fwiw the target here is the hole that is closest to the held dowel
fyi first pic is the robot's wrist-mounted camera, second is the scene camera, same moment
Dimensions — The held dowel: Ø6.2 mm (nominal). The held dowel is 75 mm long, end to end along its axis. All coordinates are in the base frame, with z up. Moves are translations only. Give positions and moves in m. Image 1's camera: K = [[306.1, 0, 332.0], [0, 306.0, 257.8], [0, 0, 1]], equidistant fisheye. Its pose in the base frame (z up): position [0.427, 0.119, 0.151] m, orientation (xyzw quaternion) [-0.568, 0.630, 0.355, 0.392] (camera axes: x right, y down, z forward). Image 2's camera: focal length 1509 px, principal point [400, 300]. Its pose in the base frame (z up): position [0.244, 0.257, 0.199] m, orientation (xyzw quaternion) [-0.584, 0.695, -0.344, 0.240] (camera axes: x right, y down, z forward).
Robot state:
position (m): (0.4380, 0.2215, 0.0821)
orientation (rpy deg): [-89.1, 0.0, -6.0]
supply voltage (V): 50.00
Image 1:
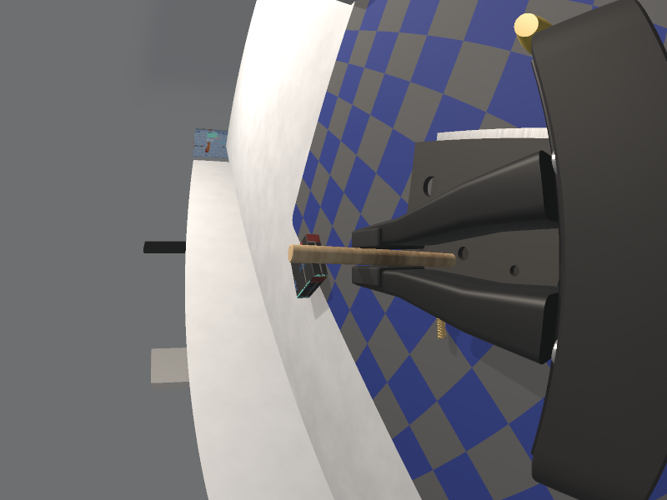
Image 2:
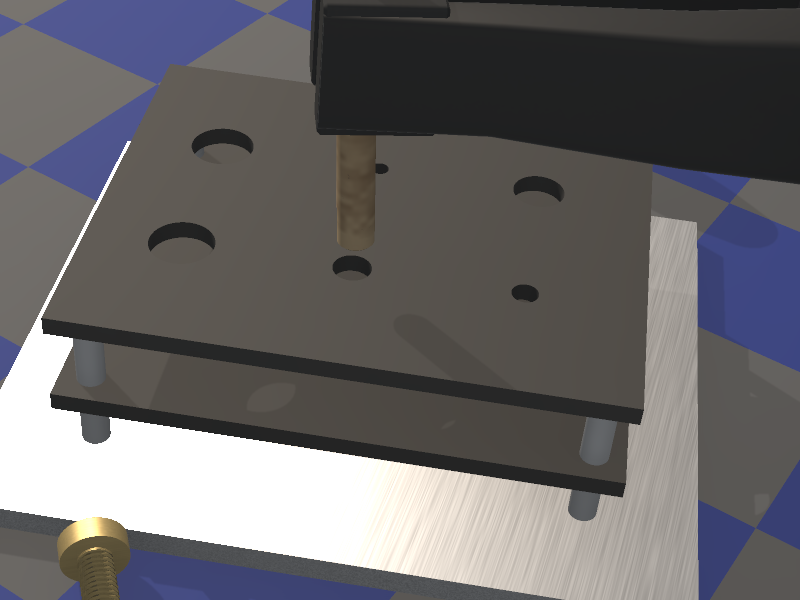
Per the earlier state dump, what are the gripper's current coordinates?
(0.4380, 0.2215, 0.0821)
